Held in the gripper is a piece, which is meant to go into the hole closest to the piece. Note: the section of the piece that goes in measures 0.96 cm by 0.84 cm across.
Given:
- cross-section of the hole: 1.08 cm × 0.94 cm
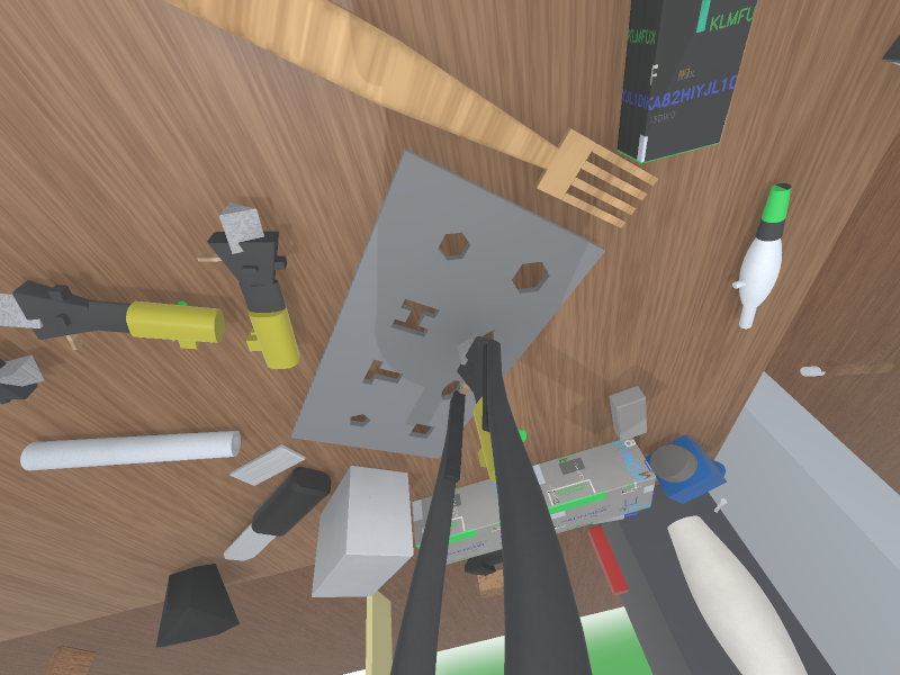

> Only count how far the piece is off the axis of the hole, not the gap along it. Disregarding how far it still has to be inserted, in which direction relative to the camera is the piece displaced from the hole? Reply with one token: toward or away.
toward
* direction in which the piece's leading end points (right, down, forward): [-0.14, -0.58, 0.81]
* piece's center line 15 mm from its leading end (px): [478, 367]
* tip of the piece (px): [470, 343]
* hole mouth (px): [486, 340]
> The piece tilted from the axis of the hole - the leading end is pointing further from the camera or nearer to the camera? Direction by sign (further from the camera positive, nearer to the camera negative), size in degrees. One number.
5
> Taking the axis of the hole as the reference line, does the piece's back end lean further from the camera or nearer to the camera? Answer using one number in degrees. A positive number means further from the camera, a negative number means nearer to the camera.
-5
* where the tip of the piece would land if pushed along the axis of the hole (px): [469, 338]
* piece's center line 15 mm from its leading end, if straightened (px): [478, 370]
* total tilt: 5°
